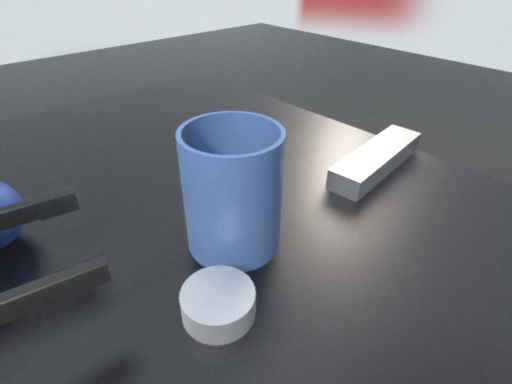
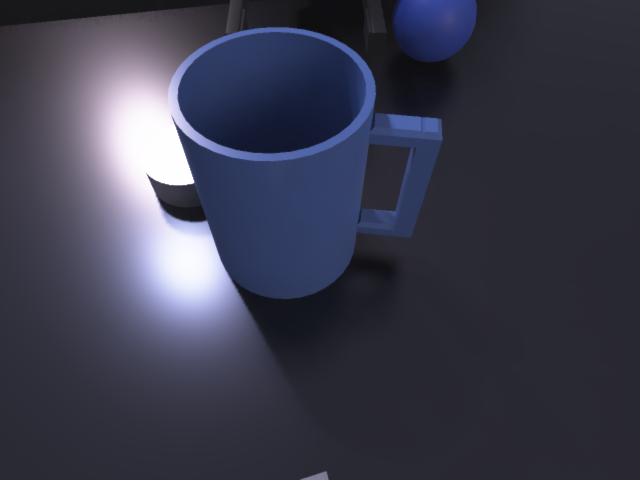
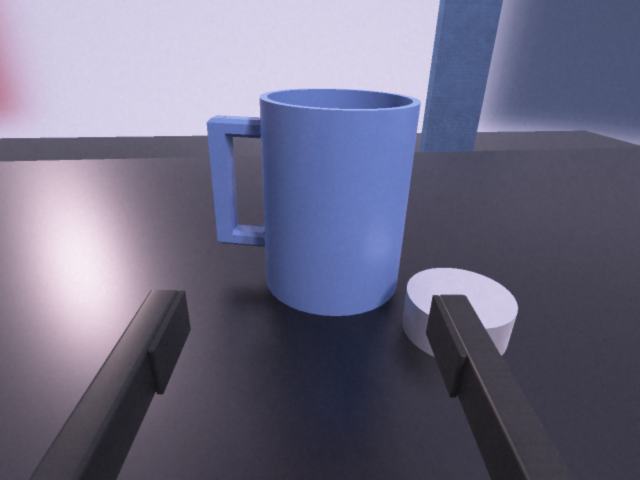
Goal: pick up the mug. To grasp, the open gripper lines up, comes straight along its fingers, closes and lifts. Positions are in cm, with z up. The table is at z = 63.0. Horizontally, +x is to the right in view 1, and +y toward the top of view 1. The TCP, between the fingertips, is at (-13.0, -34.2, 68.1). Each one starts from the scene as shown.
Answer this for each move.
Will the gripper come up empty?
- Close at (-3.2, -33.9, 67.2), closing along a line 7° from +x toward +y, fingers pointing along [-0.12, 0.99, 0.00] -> Yes
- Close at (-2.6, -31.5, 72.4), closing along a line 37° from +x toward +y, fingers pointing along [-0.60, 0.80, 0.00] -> Yes
